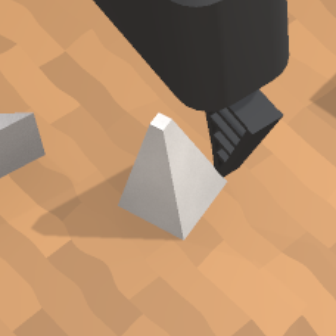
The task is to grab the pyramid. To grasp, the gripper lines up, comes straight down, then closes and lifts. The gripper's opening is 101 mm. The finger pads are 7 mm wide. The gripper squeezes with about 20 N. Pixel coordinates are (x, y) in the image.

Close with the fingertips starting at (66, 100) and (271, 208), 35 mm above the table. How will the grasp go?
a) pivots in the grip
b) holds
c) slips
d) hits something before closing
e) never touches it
b
